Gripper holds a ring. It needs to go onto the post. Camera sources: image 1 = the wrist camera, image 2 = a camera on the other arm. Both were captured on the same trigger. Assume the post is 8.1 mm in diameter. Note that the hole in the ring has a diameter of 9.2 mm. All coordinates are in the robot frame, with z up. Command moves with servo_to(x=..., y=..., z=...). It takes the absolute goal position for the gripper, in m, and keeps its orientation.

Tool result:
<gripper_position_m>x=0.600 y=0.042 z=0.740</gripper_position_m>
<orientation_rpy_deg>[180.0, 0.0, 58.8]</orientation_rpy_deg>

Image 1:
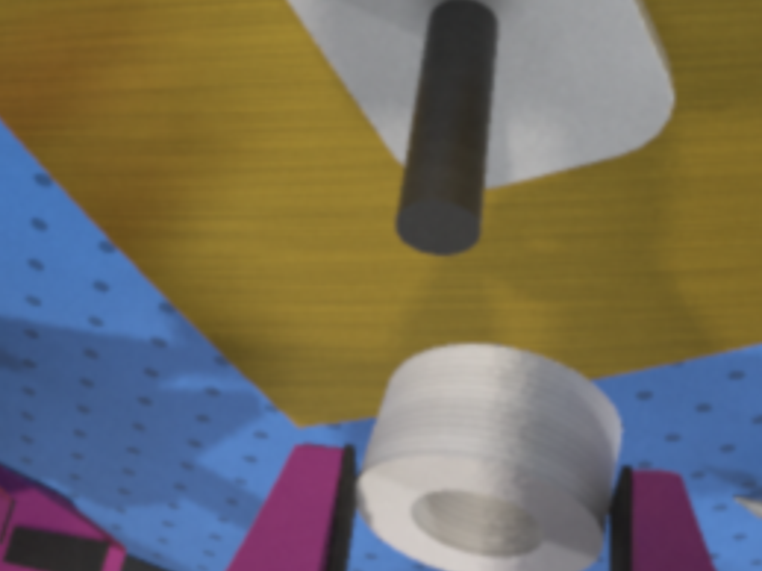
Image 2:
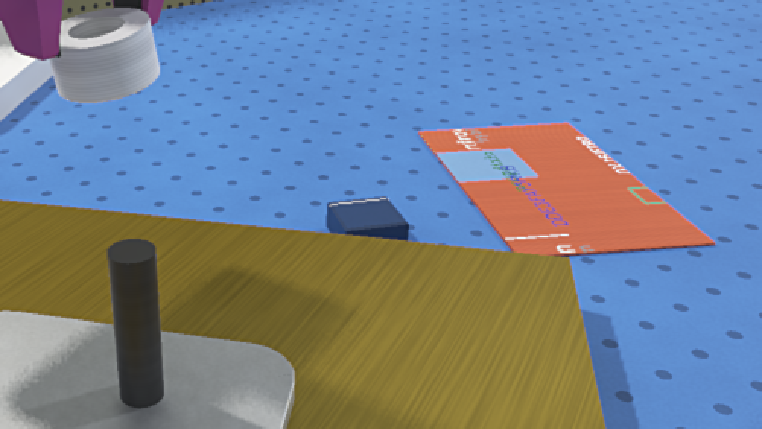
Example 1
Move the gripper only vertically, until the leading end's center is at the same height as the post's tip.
servo_to(x=0.600, y=0.042, z=0.714)
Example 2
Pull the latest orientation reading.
[180.0, 0.0, 58.8]
